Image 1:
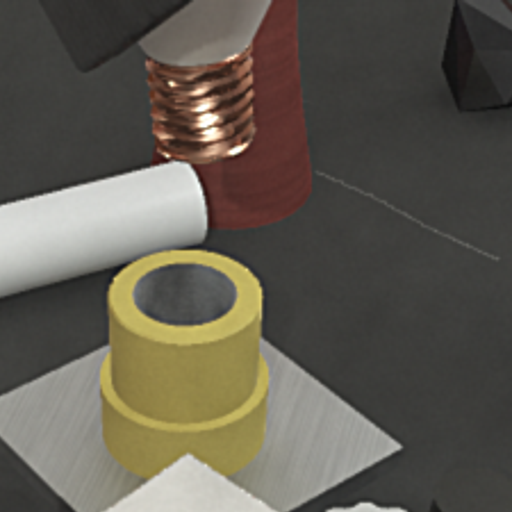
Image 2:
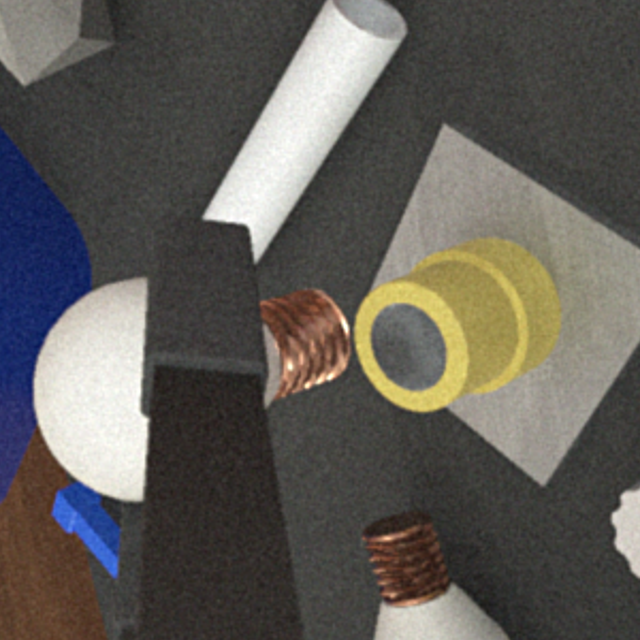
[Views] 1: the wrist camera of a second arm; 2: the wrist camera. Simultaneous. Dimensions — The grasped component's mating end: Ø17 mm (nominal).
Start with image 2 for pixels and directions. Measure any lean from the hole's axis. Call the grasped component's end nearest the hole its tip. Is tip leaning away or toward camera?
toward
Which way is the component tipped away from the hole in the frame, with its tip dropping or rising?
dropping
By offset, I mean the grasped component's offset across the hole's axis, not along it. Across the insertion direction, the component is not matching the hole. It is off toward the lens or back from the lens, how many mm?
Toward the lens, 3.6 mm.
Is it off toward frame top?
Yes
